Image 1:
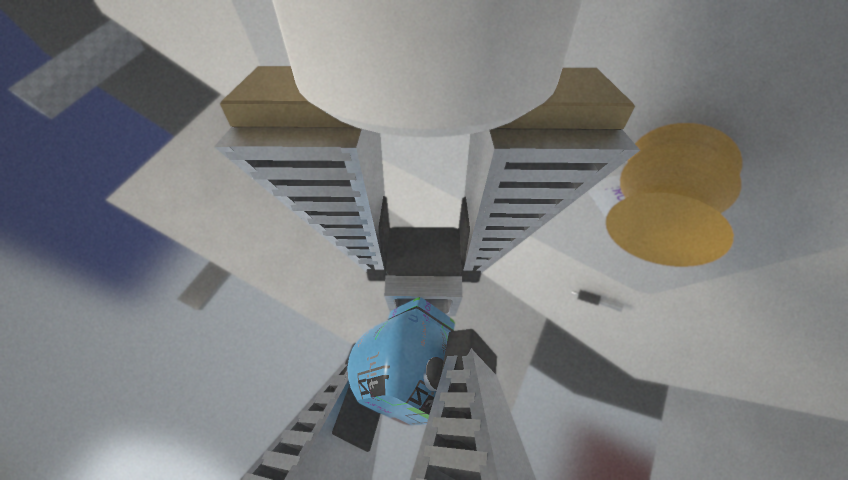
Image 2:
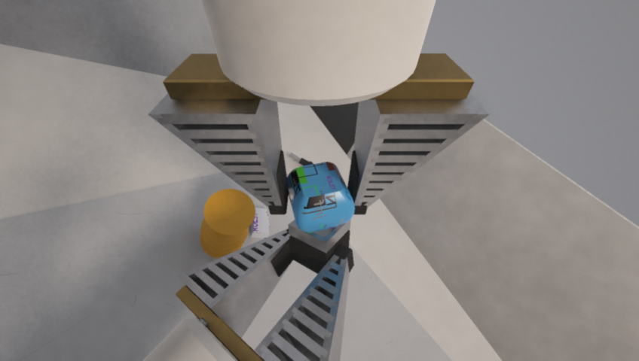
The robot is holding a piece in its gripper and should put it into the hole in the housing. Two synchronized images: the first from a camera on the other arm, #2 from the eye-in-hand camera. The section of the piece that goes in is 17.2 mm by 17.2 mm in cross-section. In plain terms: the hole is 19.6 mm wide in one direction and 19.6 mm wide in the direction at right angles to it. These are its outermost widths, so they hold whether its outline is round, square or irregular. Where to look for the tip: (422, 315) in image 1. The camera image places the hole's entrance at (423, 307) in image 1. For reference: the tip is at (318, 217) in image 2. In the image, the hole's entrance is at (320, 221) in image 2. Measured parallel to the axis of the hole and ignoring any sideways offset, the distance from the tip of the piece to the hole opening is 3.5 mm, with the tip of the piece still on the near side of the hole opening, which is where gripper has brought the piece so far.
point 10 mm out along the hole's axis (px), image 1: (422, 335)
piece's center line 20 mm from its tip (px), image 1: (408, 371)
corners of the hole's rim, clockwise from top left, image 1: (394, 298), (452, 299), (448, 314), (398, 313)
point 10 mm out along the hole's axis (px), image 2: (320, 206)
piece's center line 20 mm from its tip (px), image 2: (318, 194)
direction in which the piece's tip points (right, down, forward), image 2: [0.00, 0.68, 0.73]
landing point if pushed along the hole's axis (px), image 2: (318, 222)
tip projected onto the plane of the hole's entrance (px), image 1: (422, 305)
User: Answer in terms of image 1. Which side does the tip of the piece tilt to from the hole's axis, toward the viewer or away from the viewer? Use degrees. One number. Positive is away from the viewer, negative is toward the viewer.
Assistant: 17
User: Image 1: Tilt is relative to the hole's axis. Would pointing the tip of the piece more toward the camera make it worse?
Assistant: No
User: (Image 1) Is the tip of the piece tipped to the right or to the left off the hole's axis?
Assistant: right
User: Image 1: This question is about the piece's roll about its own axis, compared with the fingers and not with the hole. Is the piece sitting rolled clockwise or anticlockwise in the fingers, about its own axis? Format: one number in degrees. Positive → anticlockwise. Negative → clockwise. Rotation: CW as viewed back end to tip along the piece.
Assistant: 15
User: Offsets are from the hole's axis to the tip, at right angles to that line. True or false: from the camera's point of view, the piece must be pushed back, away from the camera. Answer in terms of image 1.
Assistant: True
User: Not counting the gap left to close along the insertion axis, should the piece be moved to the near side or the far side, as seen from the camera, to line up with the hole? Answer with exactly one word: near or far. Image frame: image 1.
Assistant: far
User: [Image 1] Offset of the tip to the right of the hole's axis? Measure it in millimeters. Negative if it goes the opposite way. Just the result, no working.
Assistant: 0
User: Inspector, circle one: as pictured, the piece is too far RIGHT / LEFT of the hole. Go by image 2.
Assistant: Left
